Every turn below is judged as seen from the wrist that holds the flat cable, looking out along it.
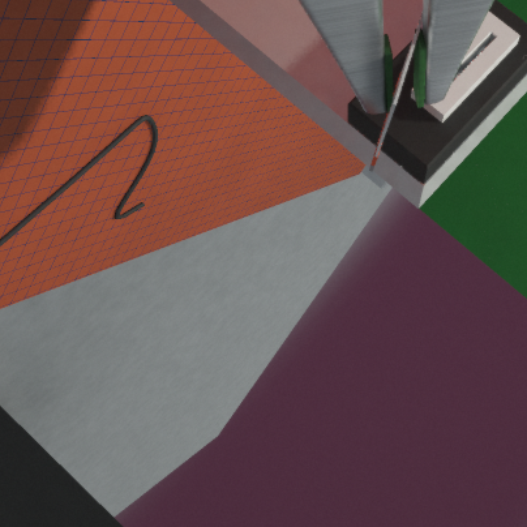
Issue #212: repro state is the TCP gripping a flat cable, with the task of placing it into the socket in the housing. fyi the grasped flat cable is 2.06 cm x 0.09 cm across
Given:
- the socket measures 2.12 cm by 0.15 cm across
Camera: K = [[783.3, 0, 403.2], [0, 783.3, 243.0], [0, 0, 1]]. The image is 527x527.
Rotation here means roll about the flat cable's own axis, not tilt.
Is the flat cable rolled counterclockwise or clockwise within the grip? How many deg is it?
clockwise, 28°
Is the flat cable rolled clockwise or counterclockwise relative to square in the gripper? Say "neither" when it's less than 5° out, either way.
clockwise
